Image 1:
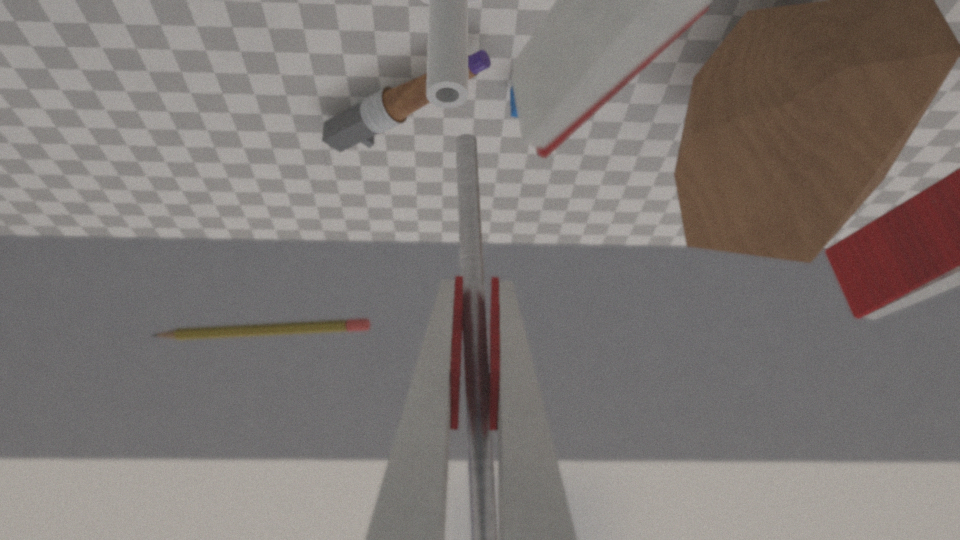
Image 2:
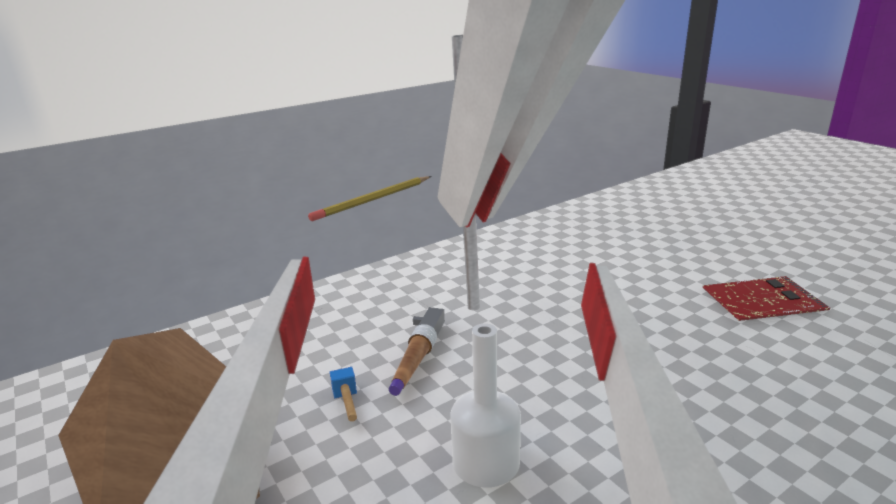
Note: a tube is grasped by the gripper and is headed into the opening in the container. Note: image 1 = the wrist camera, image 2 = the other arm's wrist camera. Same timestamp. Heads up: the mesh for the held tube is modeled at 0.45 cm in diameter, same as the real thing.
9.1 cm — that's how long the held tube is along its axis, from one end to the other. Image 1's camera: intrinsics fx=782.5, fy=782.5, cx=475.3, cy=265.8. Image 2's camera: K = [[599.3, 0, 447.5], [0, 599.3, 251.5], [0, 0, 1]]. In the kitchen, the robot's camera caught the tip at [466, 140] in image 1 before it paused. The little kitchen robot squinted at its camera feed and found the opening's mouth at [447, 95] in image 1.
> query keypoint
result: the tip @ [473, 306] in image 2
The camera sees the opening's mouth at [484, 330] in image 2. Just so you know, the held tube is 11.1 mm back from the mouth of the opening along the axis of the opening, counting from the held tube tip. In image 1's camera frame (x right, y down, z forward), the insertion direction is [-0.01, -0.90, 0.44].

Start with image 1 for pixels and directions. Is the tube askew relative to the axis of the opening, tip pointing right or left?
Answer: Left

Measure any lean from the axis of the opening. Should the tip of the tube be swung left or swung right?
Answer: It should be swung right.

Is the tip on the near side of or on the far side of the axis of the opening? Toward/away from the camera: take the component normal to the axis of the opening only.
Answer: Far side

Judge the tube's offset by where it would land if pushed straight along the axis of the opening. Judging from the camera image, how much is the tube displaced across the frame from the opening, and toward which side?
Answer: 4.1 mm toward the right

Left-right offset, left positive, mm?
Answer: -4.1 mm
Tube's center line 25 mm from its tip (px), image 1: [470, 245]
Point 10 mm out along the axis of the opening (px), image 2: [484, 306]
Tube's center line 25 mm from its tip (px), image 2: [470, 244]
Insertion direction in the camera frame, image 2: [0.04, 0.90, 0.44]
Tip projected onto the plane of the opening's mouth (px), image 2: [474, 333]
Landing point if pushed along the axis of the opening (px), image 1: [466, 97]

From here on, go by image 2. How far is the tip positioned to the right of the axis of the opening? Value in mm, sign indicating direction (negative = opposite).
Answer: -3.7

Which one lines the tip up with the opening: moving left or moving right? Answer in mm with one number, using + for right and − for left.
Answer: +3.7

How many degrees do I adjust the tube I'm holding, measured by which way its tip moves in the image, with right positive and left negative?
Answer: -2°

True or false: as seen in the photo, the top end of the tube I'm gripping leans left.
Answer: True
